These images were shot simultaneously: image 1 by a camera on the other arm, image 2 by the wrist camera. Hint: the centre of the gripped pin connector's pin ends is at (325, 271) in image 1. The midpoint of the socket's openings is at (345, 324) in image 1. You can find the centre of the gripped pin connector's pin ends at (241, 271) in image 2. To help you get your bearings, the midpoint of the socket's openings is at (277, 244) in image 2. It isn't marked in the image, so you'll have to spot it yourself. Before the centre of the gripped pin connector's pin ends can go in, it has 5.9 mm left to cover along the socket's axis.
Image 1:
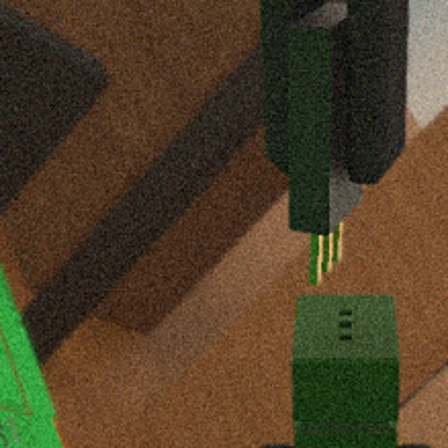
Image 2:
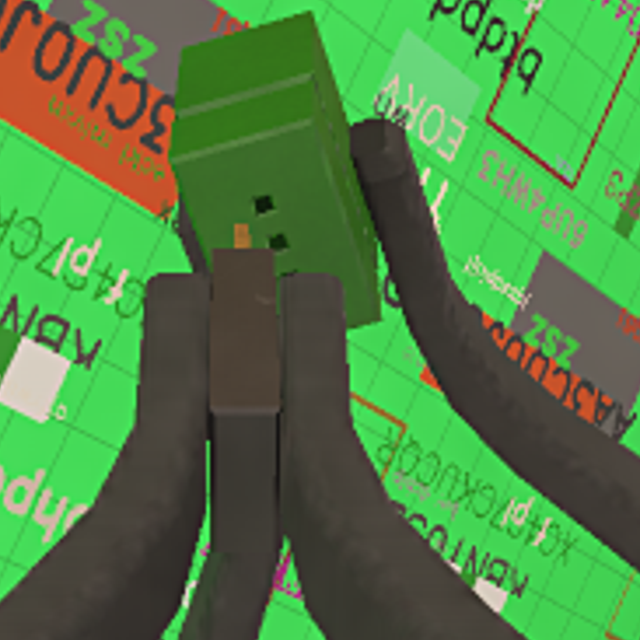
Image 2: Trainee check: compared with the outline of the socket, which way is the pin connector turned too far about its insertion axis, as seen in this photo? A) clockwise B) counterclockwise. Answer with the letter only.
A
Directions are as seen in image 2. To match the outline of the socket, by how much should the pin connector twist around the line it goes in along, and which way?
Anticlockwise, 18°.
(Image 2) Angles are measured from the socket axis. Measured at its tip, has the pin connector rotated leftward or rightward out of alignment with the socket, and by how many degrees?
Leftward, 2°
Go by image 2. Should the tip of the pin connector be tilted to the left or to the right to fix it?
The tip should be tilted to the right.
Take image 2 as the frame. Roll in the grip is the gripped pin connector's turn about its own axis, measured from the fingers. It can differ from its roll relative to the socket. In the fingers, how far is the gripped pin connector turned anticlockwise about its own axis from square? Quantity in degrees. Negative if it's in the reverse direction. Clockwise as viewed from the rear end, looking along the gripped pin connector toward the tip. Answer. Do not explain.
0
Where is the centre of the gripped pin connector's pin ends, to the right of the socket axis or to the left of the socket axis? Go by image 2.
Left
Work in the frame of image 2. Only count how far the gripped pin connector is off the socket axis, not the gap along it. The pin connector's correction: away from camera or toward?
Away from the camera.
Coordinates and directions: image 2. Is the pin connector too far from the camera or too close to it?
Too close to the camera, by 0.7 mm.
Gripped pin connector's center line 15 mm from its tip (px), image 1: (327, 139)
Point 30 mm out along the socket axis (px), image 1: (345, 51)
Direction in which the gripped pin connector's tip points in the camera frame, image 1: [-0.02, 0.84, 0.54]
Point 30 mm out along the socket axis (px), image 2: (273, 457)
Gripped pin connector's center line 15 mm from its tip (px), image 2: (243, 378)
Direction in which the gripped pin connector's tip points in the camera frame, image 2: [-0.02, -0.53, 0.85]
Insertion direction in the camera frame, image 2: [0.02, -0.51, 0.86]
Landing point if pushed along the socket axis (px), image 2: (243, 235)
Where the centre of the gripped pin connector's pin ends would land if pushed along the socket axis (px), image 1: (326, 319)
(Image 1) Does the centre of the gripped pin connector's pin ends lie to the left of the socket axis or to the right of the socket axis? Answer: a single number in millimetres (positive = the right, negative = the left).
-2.2
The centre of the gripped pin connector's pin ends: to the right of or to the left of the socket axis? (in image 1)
Left
